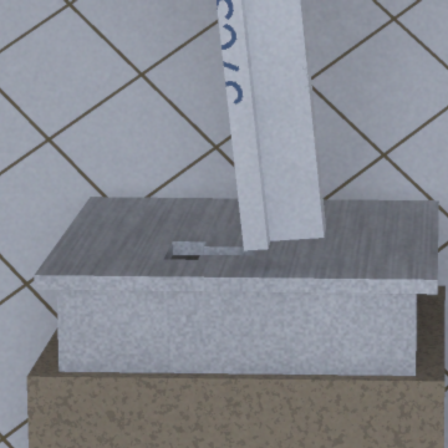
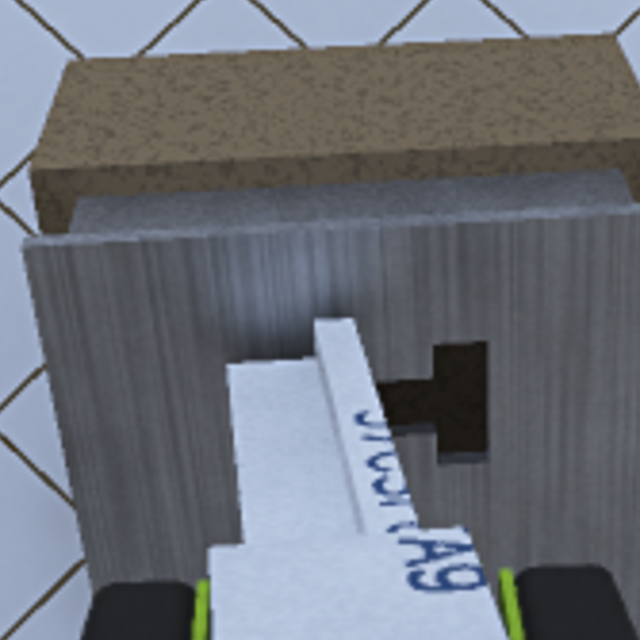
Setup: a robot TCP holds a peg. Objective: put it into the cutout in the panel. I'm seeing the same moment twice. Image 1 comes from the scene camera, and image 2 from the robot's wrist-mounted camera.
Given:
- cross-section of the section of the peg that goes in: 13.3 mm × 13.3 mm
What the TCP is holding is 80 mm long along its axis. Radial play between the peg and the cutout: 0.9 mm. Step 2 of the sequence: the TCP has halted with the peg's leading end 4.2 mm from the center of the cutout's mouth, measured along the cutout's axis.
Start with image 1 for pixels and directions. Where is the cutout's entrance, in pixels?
(211, 250)
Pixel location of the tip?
(286, 235)
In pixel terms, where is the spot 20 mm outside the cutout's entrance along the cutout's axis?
(210, 137)
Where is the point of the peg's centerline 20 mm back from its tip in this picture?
(274, 123)
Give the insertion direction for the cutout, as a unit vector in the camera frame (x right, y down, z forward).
[-0.01, 0.97, 0.22]
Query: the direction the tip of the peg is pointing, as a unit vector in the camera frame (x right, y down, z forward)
[0.08, 0.93, 0.35]
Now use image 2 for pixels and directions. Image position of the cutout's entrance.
(420, 407)
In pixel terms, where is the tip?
(292, 383)
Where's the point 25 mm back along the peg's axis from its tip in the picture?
(311, 479)
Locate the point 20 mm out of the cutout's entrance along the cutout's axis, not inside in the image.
(431, 506)
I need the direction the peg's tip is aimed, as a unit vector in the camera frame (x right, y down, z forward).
[-0.16, -0.49, 0.86]
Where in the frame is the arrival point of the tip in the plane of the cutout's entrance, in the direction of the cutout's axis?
(292, 364)
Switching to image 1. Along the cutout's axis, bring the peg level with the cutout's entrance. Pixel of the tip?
(286, 259)
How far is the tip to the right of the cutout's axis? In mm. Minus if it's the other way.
12.9
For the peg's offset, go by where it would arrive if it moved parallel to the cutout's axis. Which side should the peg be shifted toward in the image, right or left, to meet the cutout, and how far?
Left, 12.9 mm
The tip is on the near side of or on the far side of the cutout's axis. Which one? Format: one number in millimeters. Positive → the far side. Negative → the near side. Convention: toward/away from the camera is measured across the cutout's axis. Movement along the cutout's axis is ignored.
-7.2
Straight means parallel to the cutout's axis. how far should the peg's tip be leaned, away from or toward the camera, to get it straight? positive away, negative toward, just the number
-7°
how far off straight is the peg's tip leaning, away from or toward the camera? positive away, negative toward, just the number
+7°
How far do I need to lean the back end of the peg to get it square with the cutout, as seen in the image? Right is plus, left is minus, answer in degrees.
6°
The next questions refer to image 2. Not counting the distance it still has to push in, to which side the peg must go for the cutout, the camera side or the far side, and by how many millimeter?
To the far side, 5.9 mm.
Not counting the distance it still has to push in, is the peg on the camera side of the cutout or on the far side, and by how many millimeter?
On the camera side, 5.9 mm.
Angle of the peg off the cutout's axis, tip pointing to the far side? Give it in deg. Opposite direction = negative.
8
